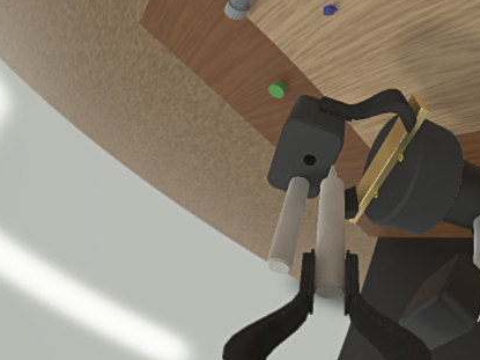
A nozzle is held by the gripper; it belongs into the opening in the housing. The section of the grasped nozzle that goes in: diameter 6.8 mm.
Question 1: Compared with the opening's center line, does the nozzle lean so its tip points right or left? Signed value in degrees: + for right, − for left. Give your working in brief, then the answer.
Tip at (332, 165)
50 mm back along its center line: (331, 235)
If it were straight, that would be at (323, 235)
The difference has a component of 7.3 px right
At about 2.41 px/mm, that's 7.3 / 2.41 = 3.0 mm
Its rear end leans asin(3.0 / 50) = 3° that way, so its tip points left
Final answer: -3

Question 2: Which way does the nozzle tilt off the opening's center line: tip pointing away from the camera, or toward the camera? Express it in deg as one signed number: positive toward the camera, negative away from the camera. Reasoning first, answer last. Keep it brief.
If it were straight, the nozzle would be seen about 35° from end-on
It's seen about 35° from end-on
Its rear end leans 35 - 35 = 0°
Final answer: 0

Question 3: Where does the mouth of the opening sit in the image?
(309, 160)

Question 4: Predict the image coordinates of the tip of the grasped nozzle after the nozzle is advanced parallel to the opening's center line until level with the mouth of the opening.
(333, 162)

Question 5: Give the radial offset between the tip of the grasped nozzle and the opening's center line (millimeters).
13.1 mm
